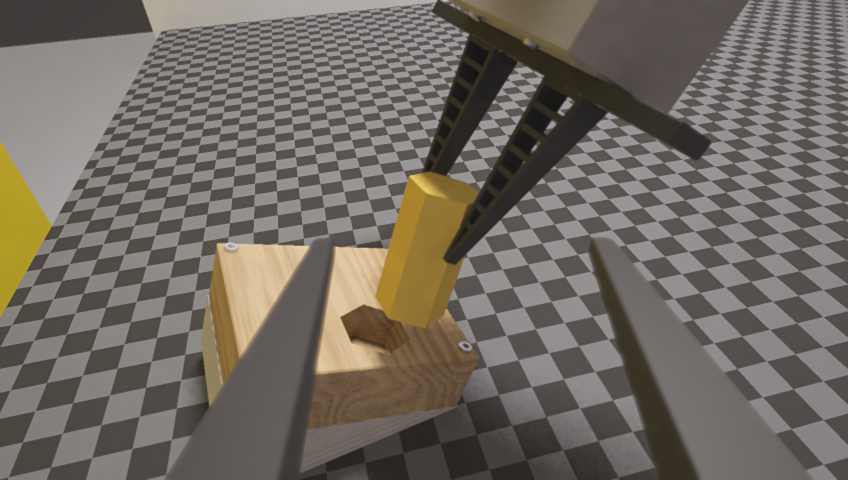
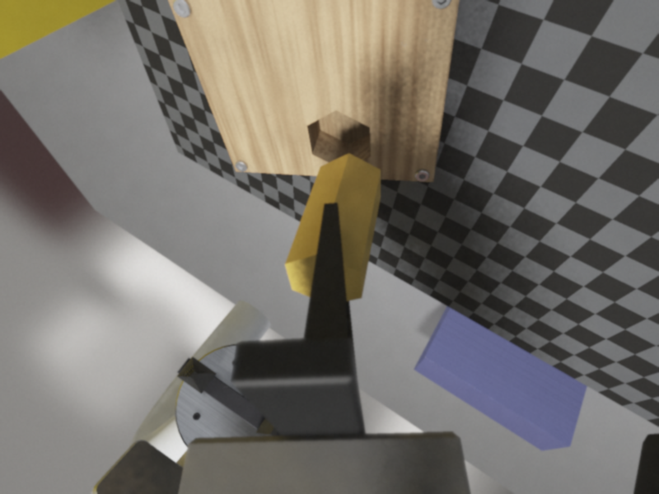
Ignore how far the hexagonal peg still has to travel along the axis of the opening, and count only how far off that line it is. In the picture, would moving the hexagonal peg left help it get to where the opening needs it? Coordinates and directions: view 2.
Yes
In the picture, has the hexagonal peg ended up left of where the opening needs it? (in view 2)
No
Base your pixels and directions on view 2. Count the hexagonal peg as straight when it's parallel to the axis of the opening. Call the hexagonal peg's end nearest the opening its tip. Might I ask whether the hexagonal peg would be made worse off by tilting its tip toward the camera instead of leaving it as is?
No
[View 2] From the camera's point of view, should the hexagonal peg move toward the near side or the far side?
Toward the near side.
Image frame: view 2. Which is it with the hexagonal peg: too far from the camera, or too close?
Too far from the camera, 4.8 mm.
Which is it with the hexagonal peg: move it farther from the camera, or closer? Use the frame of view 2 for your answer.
Move it closer to the camera, 4.8 mm.
